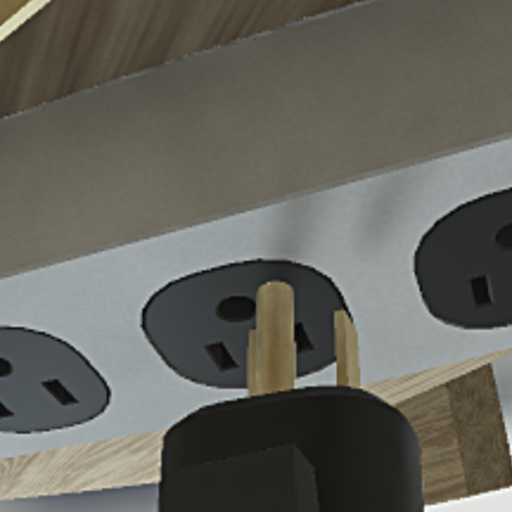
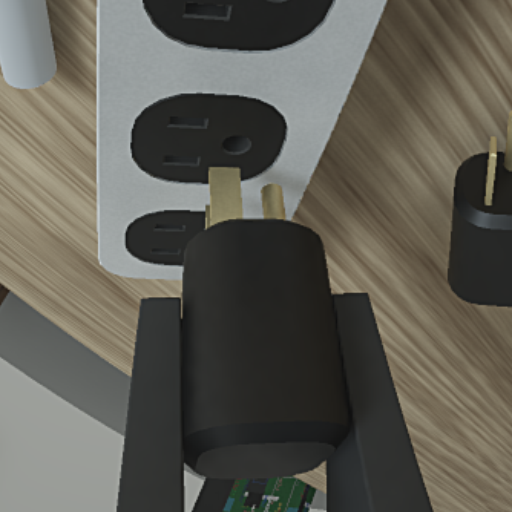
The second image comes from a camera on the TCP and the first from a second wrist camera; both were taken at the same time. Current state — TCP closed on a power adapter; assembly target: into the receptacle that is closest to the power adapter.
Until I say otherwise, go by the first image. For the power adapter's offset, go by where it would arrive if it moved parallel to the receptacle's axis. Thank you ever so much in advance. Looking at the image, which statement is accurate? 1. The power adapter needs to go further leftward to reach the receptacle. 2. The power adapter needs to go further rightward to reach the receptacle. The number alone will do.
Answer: 1

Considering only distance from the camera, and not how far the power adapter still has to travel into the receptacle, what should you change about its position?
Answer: Move it farther from the camera

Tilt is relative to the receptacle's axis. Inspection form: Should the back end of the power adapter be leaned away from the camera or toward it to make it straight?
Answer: The back end should be leaned 3° toward the camera.

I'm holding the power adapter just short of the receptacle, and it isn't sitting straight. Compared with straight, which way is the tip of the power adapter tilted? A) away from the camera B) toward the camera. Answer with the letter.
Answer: B

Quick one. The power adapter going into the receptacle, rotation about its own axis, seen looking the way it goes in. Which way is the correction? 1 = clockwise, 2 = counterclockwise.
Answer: 1

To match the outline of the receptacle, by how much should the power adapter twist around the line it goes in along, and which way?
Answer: Clockwise, 4°.

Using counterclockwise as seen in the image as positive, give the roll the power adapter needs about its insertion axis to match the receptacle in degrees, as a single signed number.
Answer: -4

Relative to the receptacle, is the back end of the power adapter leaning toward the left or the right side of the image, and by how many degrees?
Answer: Toward the left side, 4 degrees
